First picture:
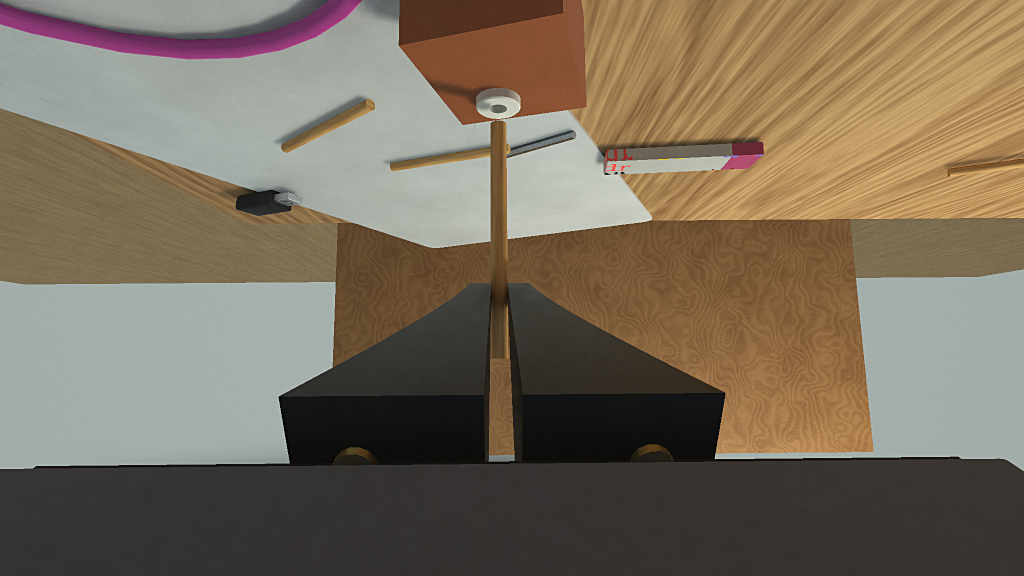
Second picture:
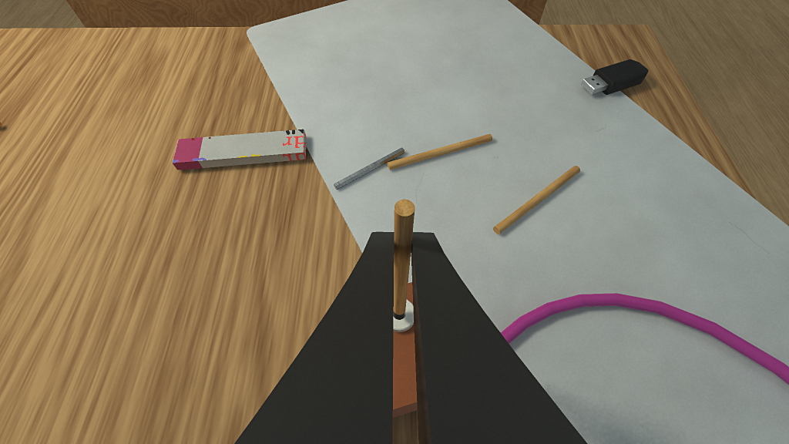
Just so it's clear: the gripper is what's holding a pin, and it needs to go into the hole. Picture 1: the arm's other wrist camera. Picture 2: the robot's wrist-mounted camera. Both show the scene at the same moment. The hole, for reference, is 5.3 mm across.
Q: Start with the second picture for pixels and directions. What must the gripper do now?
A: It's lined up and straight, so slide it straight in.
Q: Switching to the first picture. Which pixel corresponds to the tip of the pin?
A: (498, 124)
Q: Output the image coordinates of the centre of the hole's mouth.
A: (498, 109)
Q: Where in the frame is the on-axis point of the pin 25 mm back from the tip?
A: (498, 206)
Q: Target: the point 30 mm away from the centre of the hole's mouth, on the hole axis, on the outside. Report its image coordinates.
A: (498, 207)
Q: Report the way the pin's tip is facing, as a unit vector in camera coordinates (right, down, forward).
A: [-0.01, -0.99, 0.13]
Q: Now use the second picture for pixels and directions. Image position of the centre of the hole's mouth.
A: (399, 313)
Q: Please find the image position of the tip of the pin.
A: (399, 308)
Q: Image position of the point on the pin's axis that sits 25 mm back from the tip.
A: (400, 282)
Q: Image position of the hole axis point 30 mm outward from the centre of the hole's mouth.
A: (400, 283)
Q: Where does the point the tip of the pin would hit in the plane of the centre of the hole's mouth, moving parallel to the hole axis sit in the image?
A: (399, 312)
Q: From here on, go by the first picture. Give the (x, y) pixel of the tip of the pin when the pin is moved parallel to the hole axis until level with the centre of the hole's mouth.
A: (498, 109)
